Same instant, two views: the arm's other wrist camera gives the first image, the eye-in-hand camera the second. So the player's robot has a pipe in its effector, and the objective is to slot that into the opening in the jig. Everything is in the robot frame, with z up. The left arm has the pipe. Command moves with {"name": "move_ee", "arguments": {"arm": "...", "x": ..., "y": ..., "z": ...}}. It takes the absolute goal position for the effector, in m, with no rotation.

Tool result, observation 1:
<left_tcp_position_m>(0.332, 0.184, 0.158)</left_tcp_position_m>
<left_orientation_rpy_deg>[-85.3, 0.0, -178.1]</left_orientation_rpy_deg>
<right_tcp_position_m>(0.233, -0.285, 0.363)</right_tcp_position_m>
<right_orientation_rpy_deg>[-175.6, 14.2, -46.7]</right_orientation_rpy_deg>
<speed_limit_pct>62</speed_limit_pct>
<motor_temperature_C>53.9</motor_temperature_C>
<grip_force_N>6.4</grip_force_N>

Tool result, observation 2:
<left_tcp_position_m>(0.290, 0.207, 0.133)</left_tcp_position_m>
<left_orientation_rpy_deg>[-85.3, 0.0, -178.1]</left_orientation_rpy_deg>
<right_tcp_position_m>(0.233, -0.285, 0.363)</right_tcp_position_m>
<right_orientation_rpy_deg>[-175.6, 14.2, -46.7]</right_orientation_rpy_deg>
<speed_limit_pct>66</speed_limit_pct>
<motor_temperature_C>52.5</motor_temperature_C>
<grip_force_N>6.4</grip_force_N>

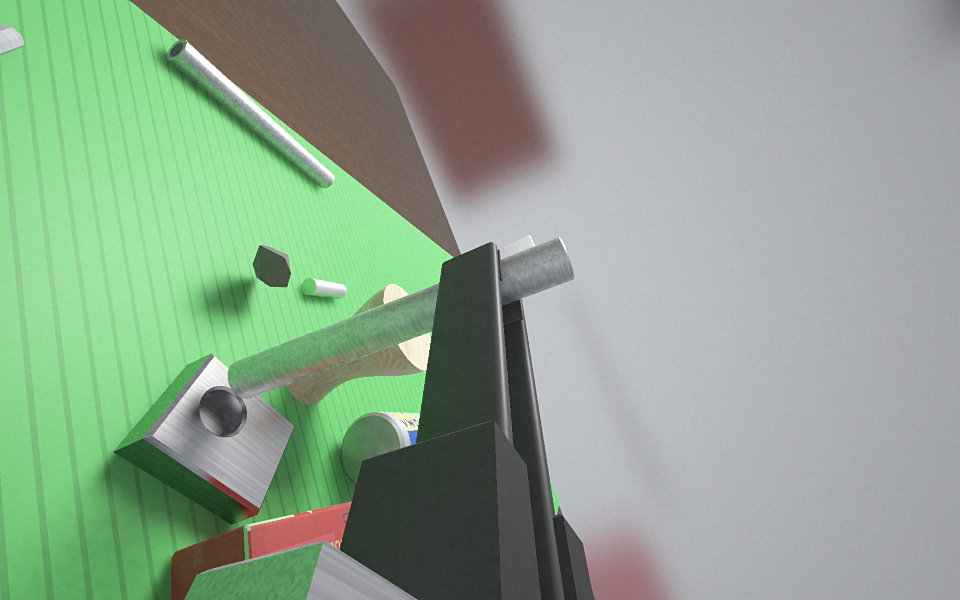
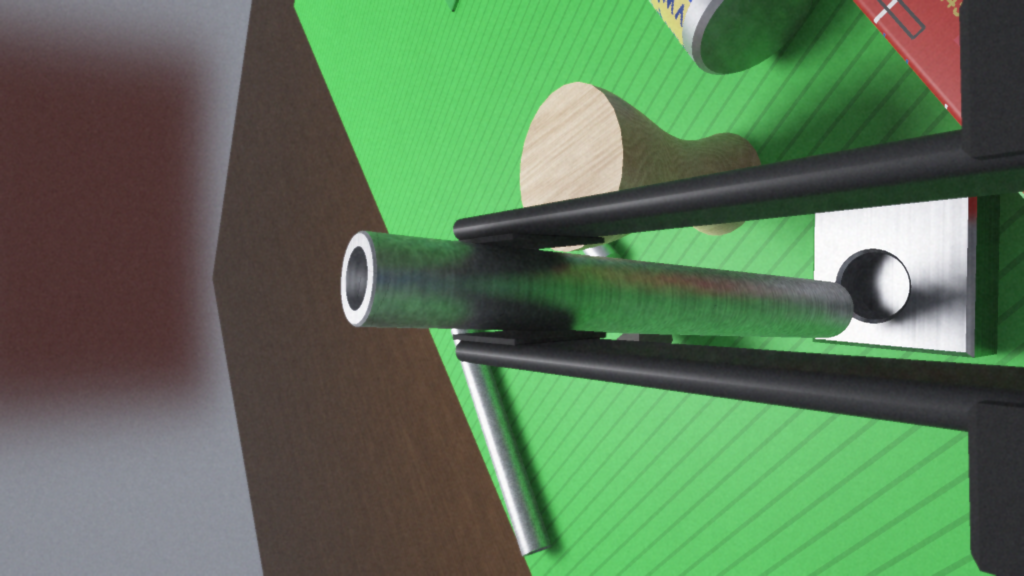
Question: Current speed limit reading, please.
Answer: 66%
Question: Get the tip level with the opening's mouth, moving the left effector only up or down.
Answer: {"name": "move_ee", "arguments": {"arm": "left", "x": 0.290, "y": 0.207, "z": 0.120}}
